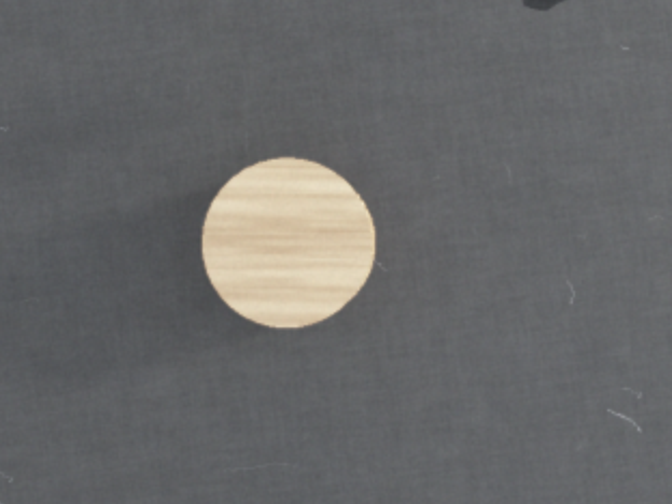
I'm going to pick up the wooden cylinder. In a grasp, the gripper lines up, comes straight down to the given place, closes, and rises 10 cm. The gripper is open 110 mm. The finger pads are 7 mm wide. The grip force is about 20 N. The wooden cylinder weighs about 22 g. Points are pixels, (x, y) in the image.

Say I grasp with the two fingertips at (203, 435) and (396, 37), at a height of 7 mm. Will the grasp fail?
No.
